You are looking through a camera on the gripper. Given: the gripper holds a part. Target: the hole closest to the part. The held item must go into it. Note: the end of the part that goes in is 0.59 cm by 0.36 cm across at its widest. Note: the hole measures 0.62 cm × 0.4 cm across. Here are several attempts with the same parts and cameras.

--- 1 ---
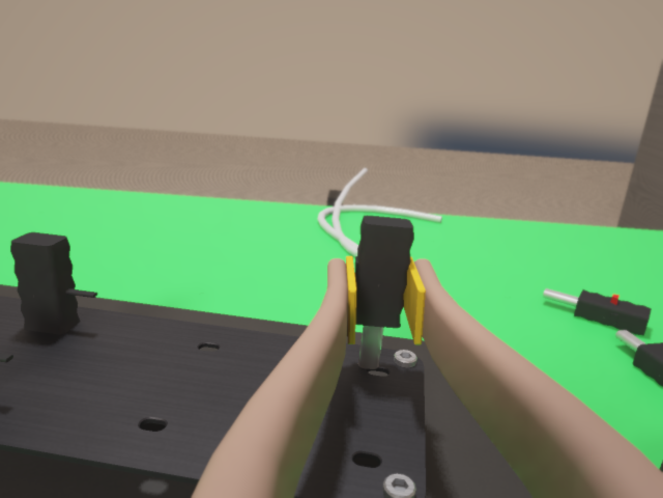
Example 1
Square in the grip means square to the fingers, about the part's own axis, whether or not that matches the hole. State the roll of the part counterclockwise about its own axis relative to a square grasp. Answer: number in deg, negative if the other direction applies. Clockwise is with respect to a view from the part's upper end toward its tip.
0
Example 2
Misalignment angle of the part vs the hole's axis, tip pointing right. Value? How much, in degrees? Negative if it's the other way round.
-2
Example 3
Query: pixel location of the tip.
[368, 365]
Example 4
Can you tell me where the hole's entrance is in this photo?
[378, 370]
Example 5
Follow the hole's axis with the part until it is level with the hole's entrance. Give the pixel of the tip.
[368, 366]
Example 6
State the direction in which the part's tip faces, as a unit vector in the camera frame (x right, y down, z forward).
[-0.10, 0.94, 0.32]

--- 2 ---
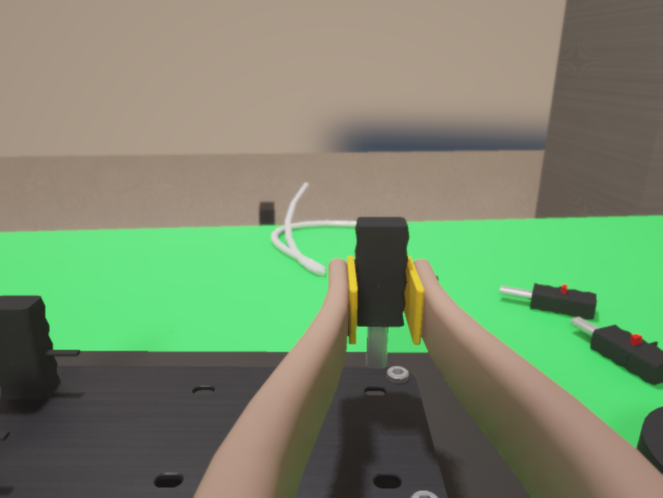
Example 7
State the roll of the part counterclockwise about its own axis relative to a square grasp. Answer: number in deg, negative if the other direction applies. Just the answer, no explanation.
0
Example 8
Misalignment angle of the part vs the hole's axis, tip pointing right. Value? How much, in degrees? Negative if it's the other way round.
0
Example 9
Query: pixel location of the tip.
[376, 365]
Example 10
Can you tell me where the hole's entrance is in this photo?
[375, 390]
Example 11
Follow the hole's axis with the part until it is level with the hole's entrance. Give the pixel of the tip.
[375, 390]
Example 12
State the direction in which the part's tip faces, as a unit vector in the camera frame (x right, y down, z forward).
[-0.01, 0.94, 0.34]

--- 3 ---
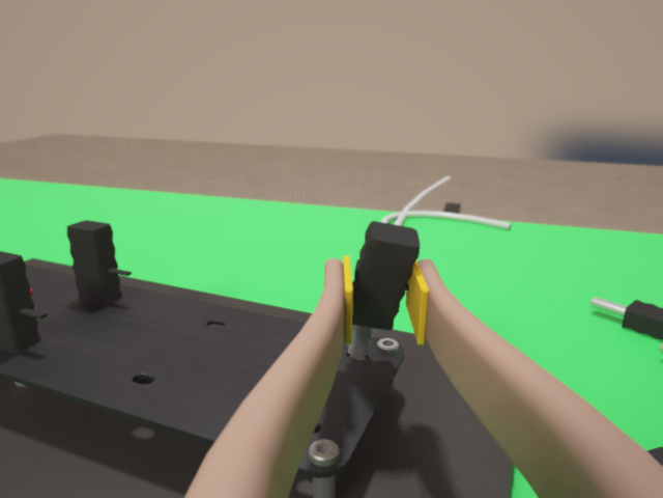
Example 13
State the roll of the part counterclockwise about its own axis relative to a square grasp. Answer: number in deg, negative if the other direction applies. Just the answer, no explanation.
-1
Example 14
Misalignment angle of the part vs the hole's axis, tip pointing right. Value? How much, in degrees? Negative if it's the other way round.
-12
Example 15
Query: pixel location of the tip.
[357, 352]
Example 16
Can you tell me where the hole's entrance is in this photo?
[357, 355]
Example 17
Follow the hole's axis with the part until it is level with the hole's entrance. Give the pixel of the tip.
[357, 354]
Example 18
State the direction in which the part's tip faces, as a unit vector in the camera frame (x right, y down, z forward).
[-0.19, 0.81, 0.56]

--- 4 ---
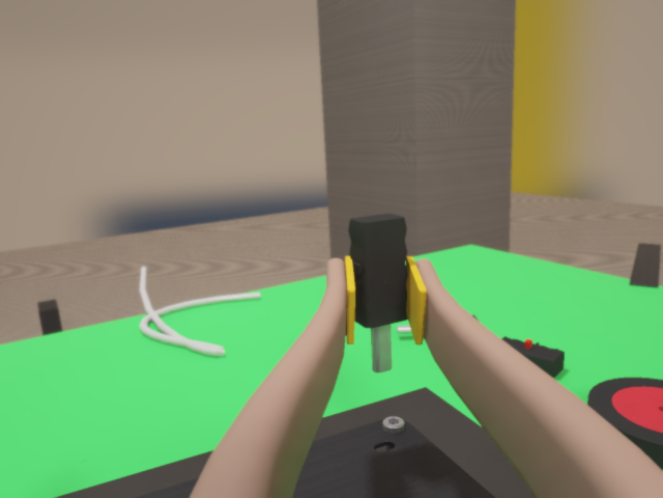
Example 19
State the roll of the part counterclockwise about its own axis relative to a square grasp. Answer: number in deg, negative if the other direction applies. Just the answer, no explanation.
25
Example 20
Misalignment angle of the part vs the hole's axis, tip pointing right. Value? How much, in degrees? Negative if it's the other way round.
0
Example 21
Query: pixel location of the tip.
[382, 369]
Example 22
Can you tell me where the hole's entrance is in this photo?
[384, 445]
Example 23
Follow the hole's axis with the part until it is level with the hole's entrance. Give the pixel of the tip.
[384, 445]
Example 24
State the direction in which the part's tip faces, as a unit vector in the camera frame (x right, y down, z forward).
[0.05, 0.97, 0.22]

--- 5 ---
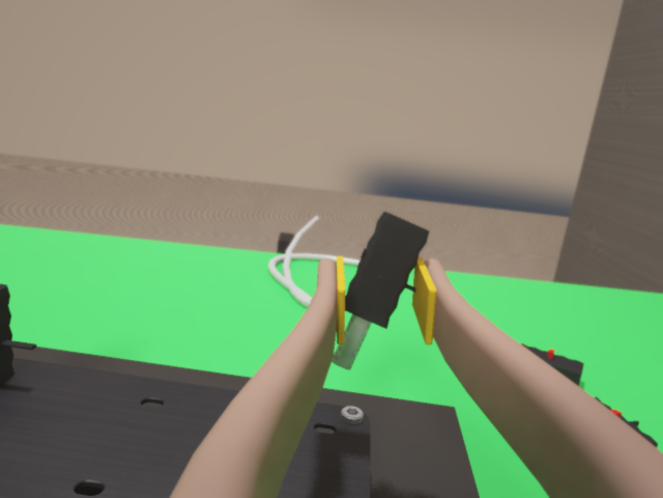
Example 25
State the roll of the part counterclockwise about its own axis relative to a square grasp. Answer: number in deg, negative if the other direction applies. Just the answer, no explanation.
-1
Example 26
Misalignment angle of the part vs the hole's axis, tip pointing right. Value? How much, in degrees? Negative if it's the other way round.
-16
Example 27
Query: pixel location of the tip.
[340, 365]
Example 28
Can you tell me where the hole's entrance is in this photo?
[325, 427]
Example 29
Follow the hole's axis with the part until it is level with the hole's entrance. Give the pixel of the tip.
[332, 428]
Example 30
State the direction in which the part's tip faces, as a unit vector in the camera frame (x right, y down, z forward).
[-0.41, 0.91, 0.07]

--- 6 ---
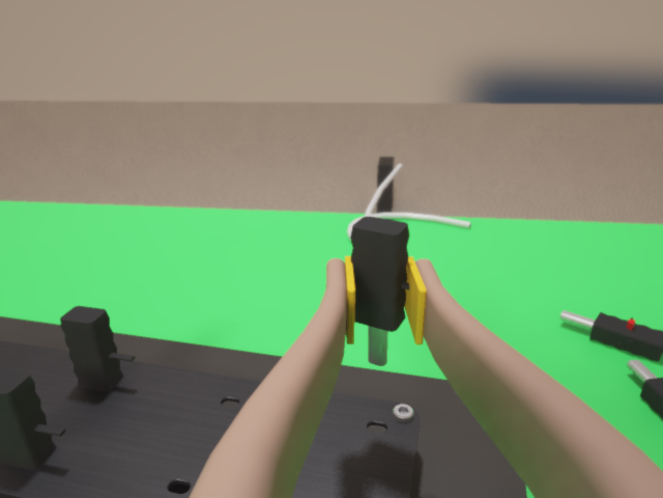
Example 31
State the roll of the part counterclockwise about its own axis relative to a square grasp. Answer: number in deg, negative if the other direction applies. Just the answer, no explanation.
-28
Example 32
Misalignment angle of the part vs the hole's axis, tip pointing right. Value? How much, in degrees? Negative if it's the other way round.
0
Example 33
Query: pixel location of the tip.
[377, 361]
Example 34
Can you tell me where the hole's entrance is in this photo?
[377, 426]
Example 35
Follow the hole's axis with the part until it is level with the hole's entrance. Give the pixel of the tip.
[375, 429]
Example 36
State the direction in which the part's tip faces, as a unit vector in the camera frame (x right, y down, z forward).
[0.02, 0.90, 0.43]

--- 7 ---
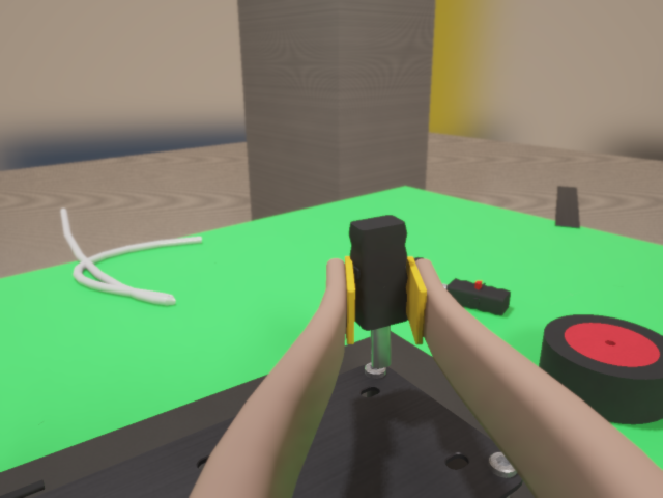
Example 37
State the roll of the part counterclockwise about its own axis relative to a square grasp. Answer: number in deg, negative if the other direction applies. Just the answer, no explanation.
21
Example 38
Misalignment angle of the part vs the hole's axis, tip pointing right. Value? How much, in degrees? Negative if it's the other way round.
3
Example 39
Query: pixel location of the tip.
[381, 364]
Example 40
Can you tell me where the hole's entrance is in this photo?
[370, 391]
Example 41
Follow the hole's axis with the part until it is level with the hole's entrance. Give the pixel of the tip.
[380, 395]
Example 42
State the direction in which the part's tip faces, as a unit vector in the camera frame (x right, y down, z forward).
[0.06, 0.93, 0.35]

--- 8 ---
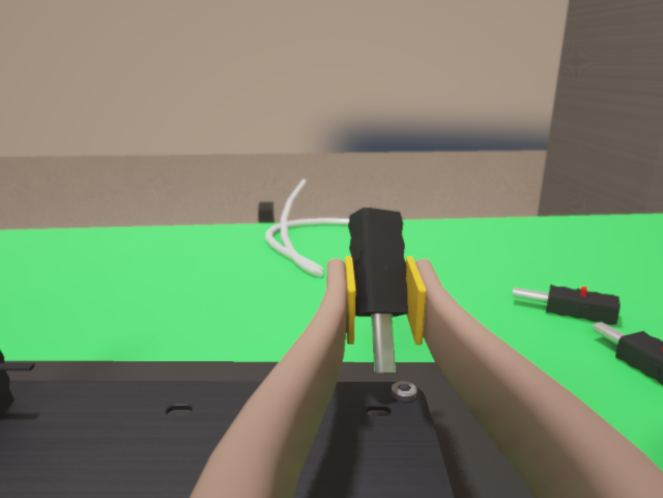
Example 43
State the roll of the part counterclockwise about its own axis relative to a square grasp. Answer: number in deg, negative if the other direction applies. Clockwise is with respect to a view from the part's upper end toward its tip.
28
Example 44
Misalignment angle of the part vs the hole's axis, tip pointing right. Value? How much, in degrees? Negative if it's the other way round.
6
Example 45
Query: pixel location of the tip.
[385, 372]
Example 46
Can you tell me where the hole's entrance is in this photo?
[378, 410]
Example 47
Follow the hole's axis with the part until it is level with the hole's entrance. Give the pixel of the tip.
[384, 395]
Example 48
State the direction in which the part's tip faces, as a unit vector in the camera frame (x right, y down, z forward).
[0.04, 0.97, -0.25]
